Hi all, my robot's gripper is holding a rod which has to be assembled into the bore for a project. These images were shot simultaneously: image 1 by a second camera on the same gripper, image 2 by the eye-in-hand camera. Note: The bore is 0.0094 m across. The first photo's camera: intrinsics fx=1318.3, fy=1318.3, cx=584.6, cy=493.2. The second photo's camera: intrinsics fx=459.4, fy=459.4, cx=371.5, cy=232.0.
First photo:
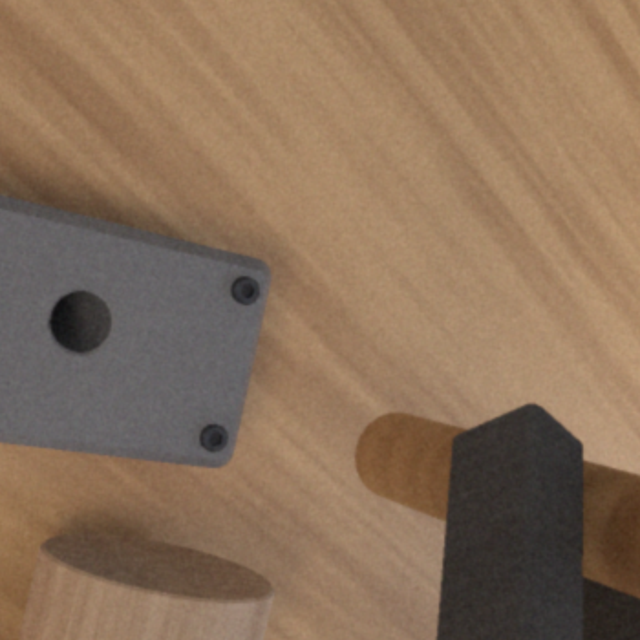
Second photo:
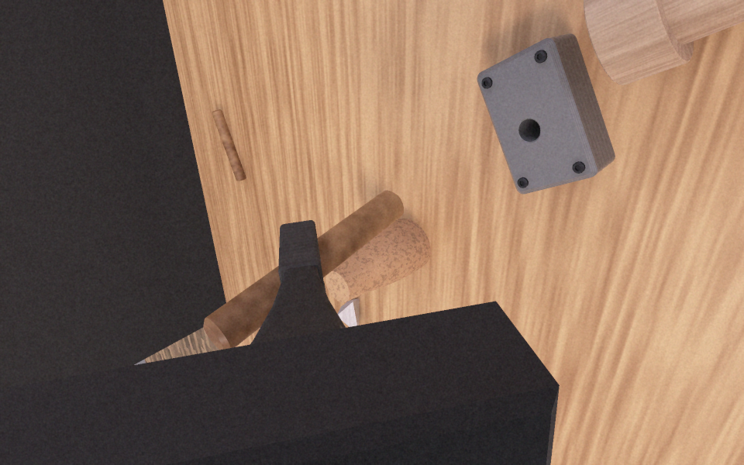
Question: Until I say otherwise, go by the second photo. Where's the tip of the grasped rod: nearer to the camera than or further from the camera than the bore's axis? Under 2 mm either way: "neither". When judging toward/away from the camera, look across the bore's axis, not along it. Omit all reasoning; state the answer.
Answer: neither
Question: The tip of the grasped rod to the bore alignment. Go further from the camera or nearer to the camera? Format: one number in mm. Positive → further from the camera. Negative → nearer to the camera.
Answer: 0.2
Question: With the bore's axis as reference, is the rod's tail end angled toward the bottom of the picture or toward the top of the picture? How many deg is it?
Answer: 8° down
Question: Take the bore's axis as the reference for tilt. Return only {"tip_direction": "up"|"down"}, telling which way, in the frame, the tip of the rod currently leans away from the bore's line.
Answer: {"tip_direction": "up"}
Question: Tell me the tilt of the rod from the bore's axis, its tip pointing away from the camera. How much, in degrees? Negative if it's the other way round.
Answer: -5
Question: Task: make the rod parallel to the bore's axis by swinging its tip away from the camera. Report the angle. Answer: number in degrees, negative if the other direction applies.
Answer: 5
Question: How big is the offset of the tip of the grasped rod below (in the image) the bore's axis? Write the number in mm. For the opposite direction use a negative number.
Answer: 1.8
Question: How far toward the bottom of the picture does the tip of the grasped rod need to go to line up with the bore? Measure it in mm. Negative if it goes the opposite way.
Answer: -1.8
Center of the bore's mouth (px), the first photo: (82,322)
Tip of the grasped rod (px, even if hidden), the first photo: (390,453)
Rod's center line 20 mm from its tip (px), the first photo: (487,485)
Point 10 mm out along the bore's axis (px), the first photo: (108,332)
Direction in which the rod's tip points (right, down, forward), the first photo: [-0.55, -0.17, 0.82]
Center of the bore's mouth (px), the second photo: (528,130)
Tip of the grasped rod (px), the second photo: (394,202)
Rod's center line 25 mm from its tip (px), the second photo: (333,247)
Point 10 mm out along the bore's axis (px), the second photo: (517,136)
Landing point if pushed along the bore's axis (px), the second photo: (531,134)
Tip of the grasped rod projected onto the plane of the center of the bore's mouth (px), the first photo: (70,322)
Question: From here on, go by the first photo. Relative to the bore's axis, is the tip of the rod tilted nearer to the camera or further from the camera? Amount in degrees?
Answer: 9° further
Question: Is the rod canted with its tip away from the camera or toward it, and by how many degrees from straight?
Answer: Tip away from the camera, 9°
